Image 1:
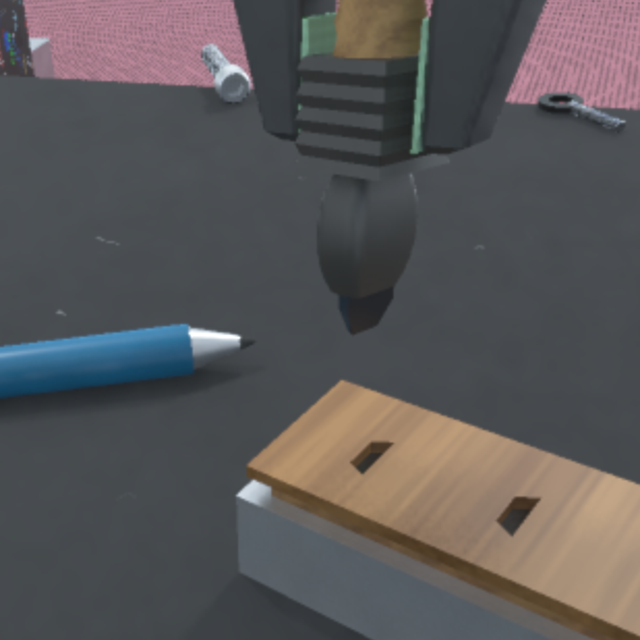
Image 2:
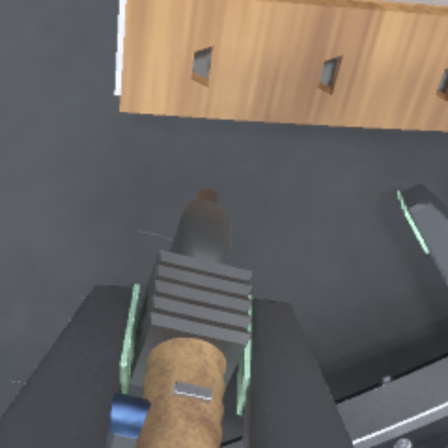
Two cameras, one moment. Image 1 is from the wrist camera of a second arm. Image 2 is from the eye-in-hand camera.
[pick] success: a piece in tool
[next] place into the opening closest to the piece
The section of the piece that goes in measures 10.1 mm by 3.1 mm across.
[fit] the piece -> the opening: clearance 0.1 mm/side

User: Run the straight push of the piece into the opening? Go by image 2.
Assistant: Not yet. Tilt the piece's rear end 4° right and 10° farther from the camera, pivoting on its tip. Roll it 9° counterclockwise, as seen from its rear end. Move the piece 6.5 mm closer to the camera. Then guide it straight in.
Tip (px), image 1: [360, 329]
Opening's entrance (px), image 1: [369, 455]
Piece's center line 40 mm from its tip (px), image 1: [380, 26]
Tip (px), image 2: [202, 198]
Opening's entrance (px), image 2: [201, 66]
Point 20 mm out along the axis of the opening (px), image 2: [203, 141]
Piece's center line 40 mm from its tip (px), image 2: [184, 383]
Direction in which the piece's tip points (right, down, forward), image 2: [0.08, -0.45, 0.89]
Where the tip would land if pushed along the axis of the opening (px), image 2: [200, 91]
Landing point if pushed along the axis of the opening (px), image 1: [351, 476]
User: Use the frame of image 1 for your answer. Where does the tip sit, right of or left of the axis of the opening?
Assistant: Left
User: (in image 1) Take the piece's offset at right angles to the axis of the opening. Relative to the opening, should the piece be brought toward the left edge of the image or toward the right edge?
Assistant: It should be brought toward the right edge.
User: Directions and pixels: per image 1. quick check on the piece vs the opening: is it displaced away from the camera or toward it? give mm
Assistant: toward the camera, 5.9 mm
